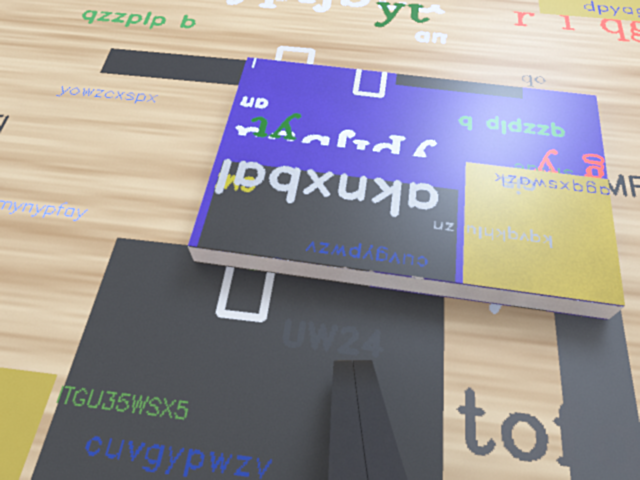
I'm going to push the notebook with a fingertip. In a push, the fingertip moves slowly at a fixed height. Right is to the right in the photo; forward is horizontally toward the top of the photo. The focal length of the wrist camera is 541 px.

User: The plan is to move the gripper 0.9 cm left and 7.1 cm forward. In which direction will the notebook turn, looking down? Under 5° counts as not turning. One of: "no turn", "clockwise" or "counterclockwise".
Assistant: clockwise
